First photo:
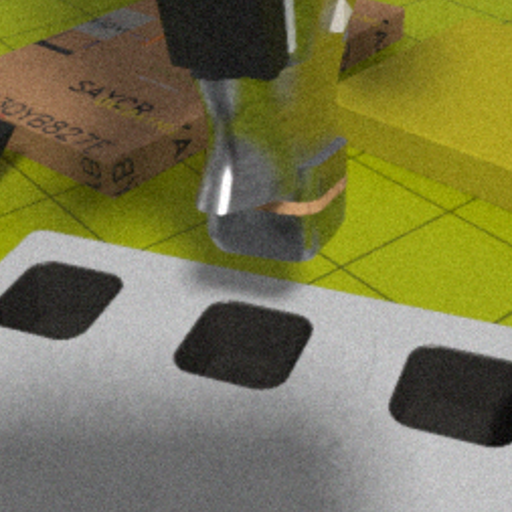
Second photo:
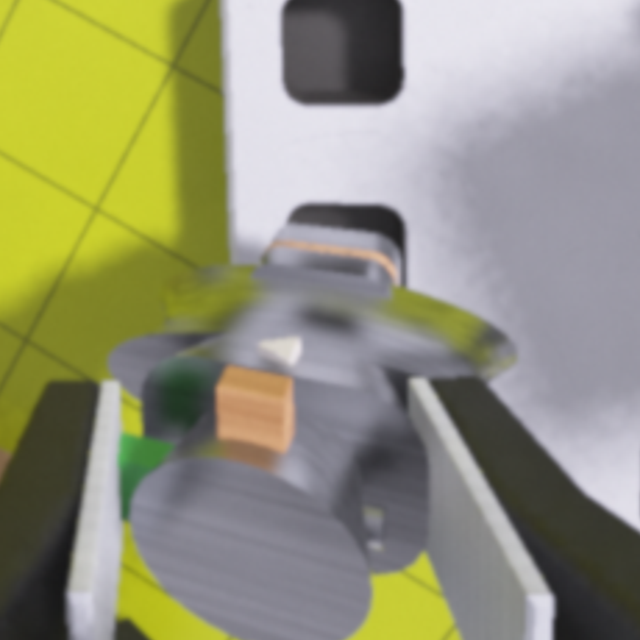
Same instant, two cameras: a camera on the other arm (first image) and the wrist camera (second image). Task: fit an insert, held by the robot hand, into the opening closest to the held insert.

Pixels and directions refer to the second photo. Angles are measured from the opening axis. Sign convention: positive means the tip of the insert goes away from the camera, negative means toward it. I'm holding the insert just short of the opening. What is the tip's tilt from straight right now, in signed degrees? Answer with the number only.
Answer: -1.9
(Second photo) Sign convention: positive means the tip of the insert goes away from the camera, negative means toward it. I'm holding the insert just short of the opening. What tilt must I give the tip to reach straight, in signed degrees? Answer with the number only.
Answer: 1.9
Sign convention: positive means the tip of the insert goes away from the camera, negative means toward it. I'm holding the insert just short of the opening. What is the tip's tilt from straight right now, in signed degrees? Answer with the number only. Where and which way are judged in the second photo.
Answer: -1.9
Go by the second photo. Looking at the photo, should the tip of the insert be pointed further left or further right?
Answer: It should be pointed further left.
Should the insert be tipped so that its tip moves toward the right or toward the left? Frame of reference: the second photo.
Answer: Its tip should move toward the left.
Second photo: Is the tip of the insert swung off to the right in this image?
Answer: Yes.
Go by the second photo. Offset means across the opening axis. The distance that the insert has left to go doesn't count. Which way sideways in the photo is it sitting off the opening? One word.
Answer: left
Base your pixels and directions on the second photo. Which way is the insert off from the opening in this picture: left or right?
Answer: left
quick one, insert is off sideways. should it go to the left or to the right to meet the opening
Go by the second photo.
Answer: to the right
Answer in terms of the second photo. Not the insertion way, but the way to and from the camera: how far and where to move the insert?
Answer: 6.5 mm farther from the camera
